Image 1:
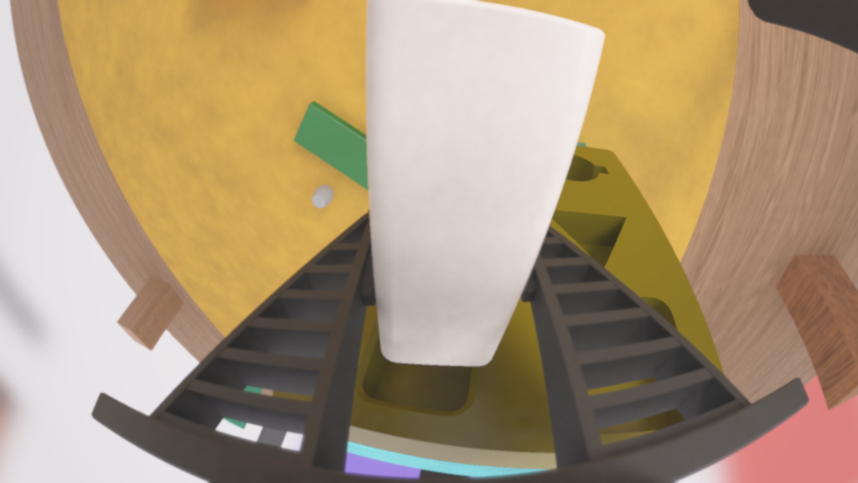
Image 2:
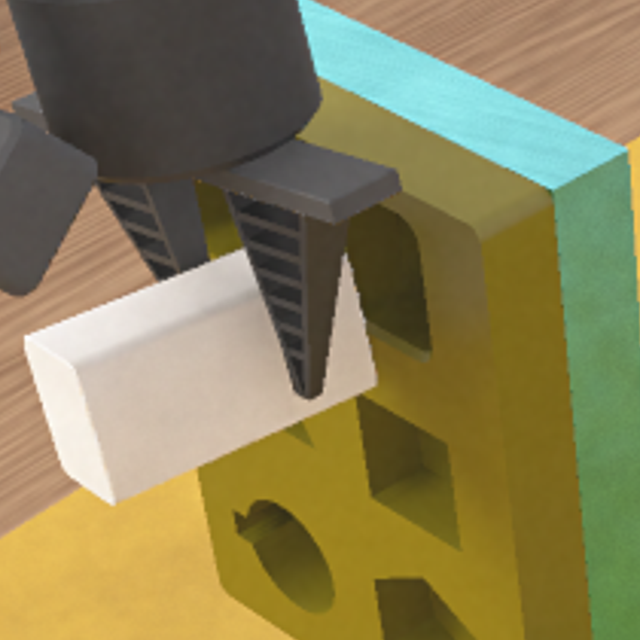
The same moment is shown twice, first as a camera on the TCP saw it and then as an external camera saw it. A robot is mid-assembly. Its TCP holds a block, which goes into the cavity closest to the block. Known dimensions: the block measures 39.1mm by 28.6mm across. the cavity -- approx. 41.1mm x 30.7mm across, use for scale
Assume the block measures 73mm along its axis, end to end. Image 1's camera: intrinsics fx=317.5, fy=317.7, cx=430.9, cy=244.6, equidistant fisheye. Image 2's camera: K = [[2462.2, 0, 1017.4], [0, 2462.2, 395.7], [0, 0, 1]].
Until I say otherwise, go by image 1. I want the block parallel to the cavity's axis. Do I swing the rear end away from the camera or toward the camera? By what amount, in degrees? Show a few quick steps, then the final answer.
If it were straight, the block would be seen about 39° from end-on
It's seen about 38° from end-on
Its rear end leans 39 - 38 = 1° toward the camera, so its tip points away from the camera
Answer: away, 1°
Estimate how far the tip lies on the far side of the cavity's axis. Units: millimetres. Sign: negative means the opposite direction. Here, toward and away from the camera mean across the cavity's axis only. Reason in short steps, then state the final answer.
Image 1: tip at (438, 303), cavity at (424, 342)
Image 2: tip at (335, 307), cavity at (380, 273)
Let g be the gap along the axis, d the offset away from image 1's camera, and s the offset to the right in image 1
s ≈ 5.1 mm
In image 1 it looks 10.2 mm out along the axis: 0.54 g + 0.84 d - 0.04 s = 10.2
In image 2 it looks 13.8 mm out along the axis: 0.87 g + 0.2 d + 0.46 s = 13.8
Solving: g = 12.1 mm, d = 4.6 mm
Answer: 4.6
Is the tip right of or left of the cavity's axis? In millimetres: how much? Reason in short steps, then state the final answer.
Tip at (438, 303), cavity at (424, 342)
Gap along the axis ≈ 12.2 mm
Pushed straight in, it lands at (439, 328)
Its miss has a component of 16.8 px right
Scale that way ≈ 3.25 px/mm
Offset = 16.8 / 3.25 = 5.2 mm
Answer: right, 5.2 mm
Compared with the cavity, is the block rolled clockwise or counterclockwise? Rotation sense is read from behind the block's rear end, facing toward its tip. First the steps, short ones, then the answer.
Across its tip, its midline runs from (389, 300) to (485, 306)
Matched to the cavity, that would run from (390, 294) to (485, 312)
So it's rolled about 10° counterclockwise
Answer: counterclockwise
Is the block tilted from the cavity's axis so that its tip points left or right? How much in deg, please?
left, 7°
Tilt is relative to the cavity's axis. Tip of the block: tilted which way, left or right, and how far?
7° to the left
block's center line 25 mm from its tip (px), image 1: (447, 236)
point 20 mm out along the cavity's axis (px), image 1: (418, 300)
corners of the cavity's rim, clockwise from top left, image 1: (393, 287), (480, 296), (465, 412), (356, 393)
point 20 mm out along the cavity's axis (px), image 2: (318, 306)
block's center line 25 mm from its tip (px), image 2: (248, 344)
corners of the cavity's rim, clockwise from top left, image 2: (330, 184), (411, 226), (429, 361), (350, 317)
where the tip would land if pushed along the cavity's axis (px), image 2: (373, 287)
